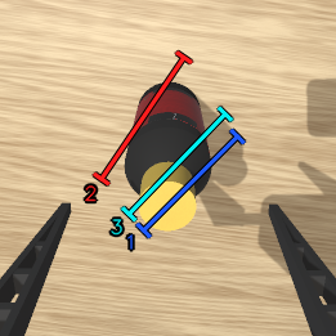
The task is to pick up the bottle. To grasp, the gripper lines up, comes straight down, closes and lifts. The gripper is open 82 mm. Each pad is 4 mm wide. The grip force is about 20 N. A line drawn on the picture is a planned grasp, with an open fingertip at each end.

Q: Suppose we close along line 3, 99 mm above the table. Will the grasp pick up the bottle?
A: Yes.
